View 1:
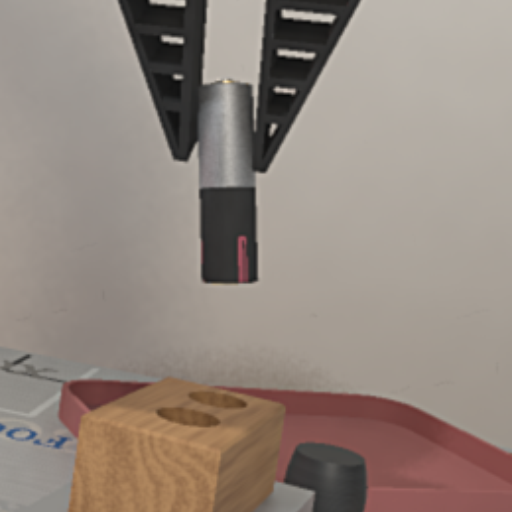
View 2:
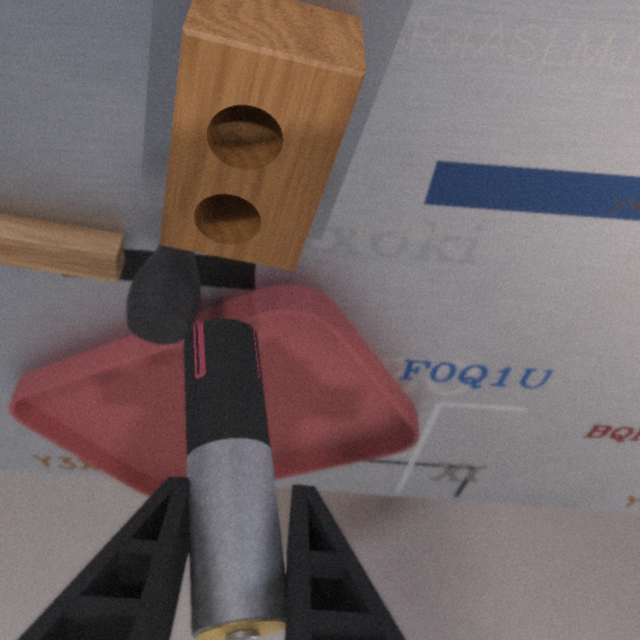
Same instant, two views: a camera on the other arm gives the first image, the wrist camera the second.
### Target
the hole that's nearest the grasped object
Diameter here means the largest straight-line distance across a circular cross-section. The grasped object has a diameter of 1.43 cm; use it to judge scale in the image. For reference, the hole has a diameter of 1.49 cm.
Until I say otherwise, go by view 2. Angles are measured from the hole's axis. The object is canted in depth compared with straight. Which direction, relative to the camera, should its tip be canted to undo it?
Away from the camera
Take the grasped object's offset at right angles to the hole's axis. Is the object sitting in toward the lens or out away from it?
out
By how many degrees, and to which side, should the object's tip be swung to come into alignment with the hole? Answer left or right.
10 degrees, right
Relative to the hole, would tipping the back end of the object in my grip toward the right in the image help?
No
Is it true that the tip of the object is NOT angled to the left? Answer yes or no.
no
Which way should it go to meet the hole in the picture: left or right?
Left
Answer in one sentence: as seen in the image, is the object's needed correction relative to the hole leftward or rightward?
Its needed correction is leftward.
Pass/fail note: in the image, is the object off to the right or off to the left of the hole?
Off to the right
